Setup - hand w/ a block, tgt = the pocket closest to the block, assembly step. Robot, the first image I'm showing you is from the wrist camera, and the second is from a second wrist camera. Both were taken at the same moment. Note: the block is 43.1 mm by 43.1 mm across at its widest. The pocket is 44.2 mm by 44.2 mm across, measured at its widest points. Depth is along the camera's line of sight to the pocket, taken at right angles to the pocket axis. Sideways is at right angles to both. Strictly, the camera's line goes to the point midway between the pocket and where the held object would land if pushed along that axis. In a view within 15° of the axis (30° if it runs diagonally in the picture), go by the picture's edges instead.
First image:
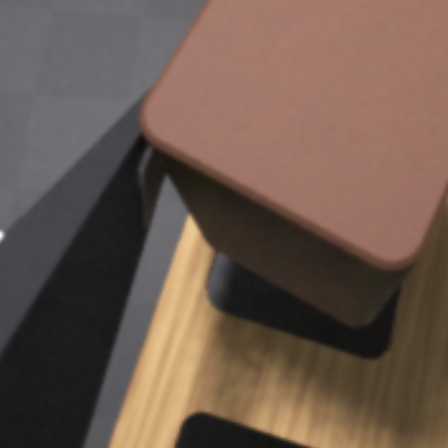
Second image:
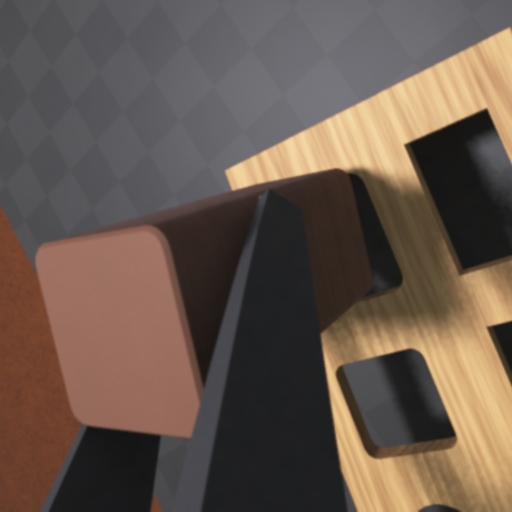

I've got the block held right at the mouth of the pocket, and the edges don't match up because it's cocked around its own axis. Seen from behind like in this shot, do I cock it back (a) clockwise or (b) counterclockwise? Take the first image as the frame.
b
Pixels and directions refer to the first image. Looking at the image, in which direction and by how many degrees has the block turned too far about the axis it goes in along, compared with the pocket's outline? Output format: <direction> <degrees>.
clockwise 12
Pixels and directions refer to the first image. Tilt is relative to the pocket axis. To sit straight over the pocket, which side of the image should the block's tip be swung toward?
Left
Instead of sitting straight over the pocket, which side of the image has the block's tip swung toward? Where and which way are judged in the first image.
Right
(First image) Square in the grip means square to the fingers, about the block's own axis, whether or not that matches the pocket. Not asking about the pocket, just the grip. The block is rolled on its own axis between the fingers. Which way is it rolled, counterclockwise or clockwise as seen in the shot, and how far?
Clockwise, 27°
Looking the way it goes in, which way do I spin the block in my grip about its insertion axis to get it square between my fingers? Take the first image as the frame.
Counterclockwise
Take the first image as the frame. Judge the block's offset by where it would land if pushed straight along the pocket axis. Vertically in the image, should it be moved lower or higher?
Lower
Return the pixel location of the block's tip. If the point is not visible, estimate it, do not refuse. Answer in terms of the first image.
[322, 198]
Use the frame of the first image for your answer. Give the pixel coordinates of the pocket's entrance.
[319, 237]
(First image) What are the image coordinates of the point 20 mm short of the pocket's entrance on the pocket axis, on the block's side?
[327, 220]
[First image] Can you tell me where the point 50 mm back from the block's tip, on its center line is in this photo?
[328, 134]
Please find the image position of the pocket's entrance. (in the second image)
[329, 247]
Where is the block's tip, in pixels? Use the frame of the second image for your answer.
[307, 236]
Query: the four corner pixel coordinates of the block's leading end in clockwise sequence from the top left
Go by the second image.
[248, 188], [346, 168], [373, 289], [273, 295]
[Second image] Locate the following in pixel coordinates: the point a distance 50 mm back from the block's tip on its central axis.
[215, 283]
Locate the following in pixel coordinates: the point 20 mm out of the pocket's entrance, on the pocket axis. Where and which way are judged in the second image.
[305, 260]
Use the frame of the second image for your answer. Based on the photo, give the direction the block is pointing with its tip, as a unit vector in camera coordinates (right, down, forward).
[0.48, -0.14, 0.86]
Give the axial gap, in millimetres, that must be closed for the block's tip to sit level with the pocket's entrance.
8.7 mm
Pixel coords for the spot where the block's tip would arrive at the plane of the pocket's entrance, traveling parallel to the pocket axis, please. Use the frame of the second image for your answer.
[318, 231]
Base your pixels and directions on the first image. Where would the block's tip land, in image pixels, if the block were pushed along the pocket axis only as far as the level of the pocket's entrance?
[319, 206]
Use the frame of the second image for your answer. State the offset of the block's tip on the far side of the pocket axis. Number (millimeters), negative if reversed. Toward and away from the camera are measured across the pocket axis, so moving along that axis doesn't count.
1.2
